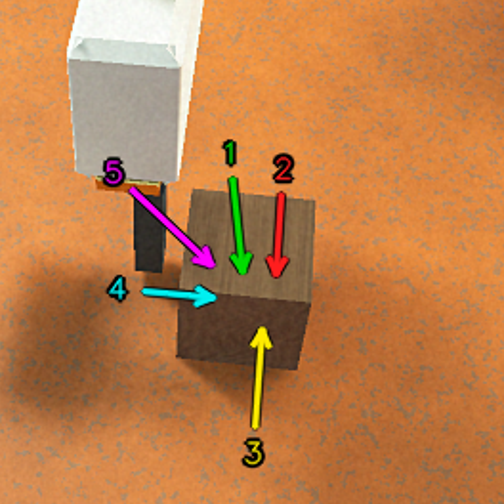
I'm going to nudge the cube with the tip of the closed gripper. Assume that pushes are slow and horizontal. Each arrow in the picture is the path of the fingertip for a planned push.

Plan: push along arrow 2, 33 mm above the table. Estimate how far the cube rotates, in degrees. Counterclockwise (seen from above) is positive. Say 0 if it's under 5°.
-21
